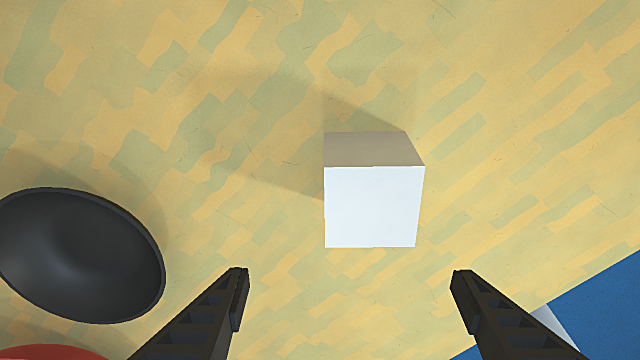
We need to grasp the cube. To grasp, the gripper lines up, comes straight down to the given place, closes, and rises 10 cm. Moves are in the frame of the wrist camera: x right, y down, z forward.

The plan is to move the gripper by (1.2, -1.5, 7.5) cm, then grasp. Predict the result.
It's held firmly, and lifts cleanly.

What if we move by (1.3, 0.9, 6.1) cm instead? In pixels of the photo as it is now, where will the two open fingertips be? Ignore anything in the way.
(296, 261) and (433, 262)

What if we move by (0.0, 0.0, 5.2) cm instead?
(269, 249) and (413, 250)
